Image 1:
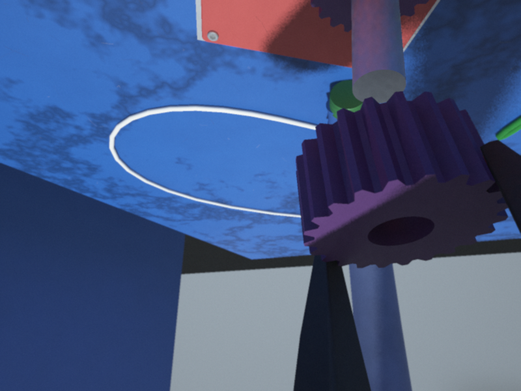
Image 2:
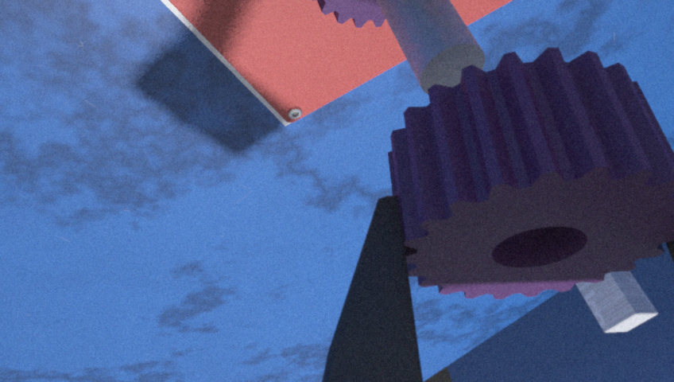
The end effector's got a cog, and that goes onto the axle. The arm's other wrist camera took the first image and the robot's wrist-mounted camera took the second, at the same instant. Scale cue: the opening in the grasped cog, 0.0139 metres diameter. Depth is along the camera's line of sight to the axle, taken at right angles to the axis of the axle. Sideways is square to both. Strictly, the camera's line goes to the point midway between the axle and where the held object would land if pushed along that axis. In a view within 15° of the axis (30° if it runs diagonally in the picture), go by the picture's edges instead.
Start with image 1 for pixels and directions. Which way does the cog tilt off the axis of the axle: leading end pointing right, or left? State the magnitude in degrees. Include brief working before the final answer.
Leading end at (379, 158)
20 mm back along its center line: (399, 228)
If it were straight, that would be at (382, 235)
The difference has a component of 16.8 px right
At about 4.74 px/mm, that's 16.8 / 4.74 = 3.5 mm
Its tail end leans asin(3.5 / 20) = 10° that way, so its leading end points left
Answer: 10° left
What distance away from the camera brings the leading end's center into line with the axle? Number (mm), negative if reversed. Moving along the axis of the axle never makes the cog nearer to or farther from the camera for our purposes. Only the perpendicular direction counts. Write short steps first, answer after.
Image 1: leading end at (379, 158), axle at (378, 87)
Image 2: leading end at (507, 142), axle at (452, 71)
Let g be the gap along the axis, d the offset away from image 1's camera, and s the offset to the right in image 1
s ≈ -0.7 mm
In image 1 it looks 17.1 mm out along the axis: 0.78 g + 0.63 d = 17.1
In image 2 it looks 2.1 mm across the axis (right is positive): 0.93 d - 0.37 s = 2.1
Solving: g = 20.3 mm, d = 2.0 mm
Answer: -2.0
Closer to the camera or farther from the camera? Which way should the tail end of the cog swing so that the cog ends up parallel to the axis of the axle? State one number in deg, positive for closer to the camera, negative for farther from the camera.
-9
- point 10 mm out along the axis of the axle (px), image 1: (380, 118)
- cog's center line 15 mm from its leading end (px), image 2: (528, 215)
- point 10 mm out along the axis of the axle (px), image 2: (473, 107)
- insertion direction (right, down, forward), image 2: [-0.26, -0.80, 0.54]
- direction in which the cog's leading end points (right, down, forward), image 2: [-0.03, -0.83, 0.55]
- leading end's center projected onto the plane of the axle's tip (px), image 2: (461, 65)
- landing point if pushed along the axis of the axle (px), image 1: (376, 92)
